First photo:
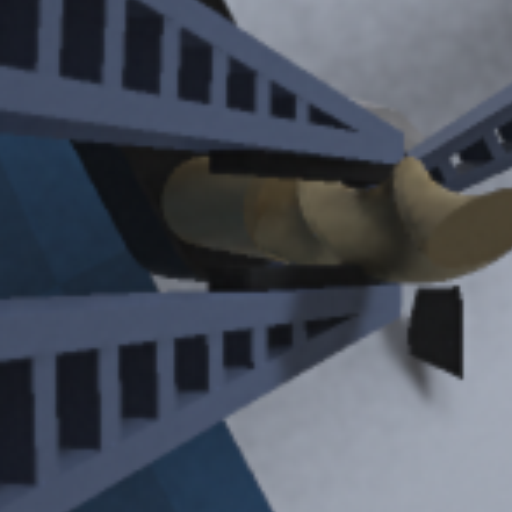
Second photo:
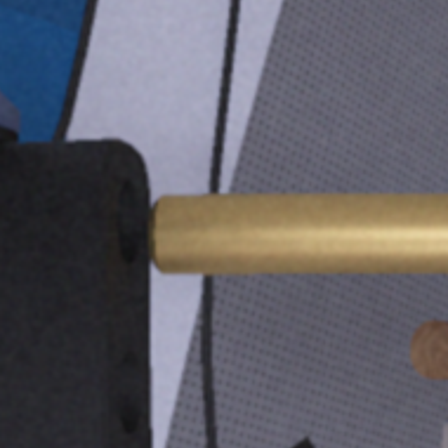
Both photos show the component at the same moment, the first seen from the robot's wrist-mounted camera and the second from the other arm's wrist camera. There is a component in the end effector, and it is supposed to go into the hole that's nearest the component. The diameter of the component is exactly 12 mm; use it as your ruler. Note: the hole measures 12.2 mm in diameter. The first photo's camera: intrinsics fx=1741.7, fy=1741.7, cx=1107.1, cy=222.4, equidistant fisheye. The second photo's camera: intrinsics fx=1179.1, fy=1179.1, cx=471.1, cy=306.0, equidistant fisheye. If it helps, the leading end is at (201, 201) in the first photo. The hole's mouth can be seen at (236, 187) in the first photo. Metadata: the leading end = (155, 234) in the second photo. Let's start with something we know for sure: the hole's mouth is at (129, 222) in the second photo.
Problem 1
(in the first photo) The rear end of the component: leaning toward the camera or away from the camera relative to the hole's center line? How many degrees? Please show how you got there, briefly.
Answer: Leading end at (201, 201)
50 mm back along its center line: (302, 210)
If it were straight, that would be at (332, 196)
The difference has a component of 29.5 px toward the camera
At about 8.05 px/mm, that's 29.5 / 8.05 = 3.7 mm
Its rear end leans asin(3.7 / 50) = 4° that way, so its leading end points away from the camera
Answer: 4° toward
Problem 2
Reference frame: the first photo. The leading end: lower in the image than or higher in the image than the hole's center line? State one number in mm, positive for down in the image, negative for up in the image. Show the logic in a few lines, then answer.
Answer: Leading end at (201, 201), hole at (236, 187)
Gap along the axis ≈ 2.2 mm
Pushed straight in, it lands at (196, 201)
Its miss has a component of 12.2 px down in the image
Scale that way ≈ 7.22 px/mm
Offset = 12.2 / 7.22 = 1.7 mm
Answer: +1.7
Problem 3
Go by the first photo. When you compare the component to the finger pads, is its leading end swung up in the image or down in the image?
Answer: up
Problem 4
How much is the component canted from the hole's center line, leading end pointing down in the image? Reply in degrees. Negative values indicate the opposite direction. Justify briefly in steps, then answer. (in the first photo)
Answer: Leading end at (201, 201)
50 mm back along its center line: (302, 210)
If it were straight, that would be at (332, 196)
The difference has a component of 12.6 px down in the image
At about 8.95 px/mm, that's 12.6 / 8.95 = 1.4 mm
Its rear end leans asin(1.4 / 50) = 2° that way, so its leading end points up in the image
Answer: -2
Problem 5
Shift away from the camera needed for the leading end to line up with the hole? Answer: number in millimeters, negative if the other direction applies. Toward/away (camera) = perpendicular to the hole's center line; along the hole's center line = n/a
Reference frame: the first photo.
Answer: +6.2
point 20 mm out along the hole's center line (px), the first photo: (284, 184)
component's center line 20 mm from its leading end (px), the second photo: (286, 233)
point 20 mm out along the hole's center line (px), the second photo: (262, 219)
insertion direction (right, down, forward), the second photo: [-1.00, 0.01, 0.01]
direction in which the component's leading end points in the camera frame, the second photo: [-1.00, 0.00, -0.07]
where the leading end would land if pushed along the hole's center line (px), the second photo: (141, 234)
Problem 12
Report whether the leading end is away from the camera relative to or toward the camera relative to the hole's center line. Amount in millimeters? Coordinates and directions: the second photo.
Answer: 6.1 mm away
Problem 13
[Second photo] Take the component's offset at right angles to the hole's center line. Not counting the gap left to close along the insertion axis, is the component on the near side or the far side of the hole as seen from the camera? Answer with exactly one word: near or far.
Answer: far
